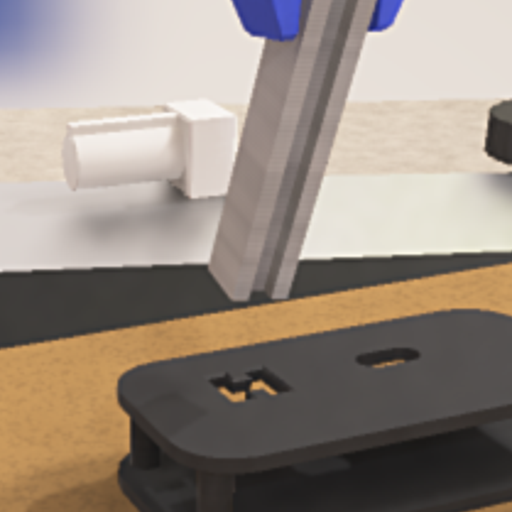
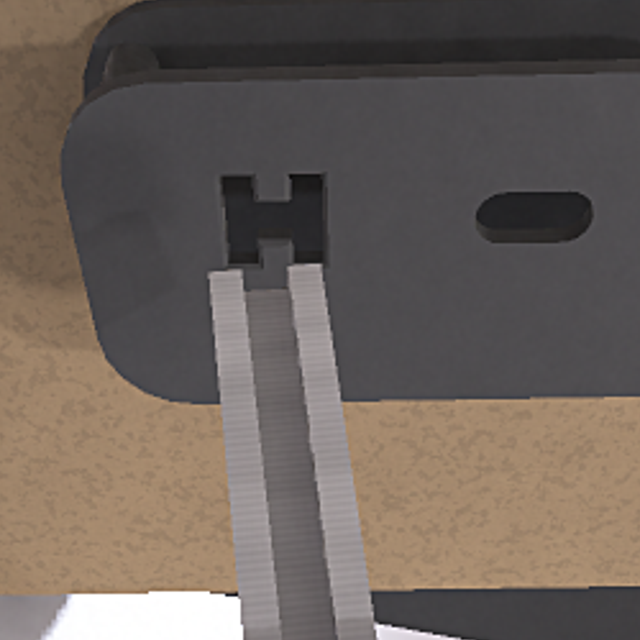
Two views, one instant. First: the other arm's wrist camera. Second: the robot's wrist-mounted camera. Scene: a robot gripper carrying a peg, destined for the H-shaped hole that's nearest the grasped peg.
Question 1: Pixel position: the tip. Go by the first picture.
(246, 285)
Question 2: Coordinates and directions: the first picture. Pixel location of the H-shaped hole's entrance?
(248, 383)
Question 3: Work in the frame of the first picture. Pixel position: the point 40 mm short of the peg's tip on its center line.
(323, 7)
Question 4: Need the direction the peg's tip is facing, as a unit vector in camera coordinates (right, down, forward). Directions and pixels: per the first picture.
[-0.16, 0.75, 0.64]
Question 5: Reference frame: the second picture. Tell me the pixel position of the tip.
(266, 301)
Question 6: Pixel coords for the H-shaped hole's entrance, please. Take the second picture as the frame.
(273, 223)
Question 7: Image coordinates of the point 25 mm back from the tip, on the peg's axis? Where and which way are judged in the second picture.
(298, 568)
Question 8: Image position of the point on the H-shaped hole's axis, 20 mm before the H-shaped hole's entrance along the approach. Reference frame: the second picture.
(265, 363)
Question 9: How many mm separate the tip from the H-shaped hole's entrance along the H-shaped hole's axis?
14 mm
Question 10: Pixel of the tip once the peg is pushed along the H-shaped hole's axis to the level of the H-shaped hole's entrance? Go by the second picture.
(272, 204)
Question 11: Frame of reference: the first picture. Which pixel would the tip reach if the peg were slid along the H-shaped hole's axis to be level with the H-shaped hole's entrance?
(242, 378)
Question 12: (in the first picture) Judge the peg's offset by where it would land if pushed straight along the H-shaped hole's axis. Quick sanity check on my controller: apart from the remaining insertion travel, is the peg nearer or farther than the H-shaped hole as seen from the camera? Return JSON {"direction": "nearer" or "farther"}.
{"direction": "farther"}
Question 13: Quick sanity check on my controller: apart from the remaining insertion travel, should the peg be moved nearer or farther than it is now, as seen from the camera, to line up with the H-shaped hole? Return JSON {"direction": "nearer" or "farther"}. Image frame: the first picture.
{"direction": "nearer"}
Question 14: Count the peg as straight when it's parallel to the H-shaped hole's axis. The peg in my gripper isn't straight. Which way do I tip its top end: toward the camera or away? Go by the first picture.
Away from the camera.
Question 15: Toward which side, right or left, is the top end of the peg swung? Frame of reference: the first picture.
right
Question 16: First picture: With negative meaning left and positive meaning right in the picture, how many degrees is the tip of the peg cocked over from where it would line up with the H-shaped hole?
-12°
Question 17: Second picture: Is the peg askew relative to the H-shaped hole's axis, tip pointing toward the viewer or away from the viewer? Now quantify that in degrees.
Toward, 12°
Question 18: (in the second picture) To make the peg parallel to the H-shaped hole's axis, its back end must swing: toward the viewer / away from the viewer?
Toward
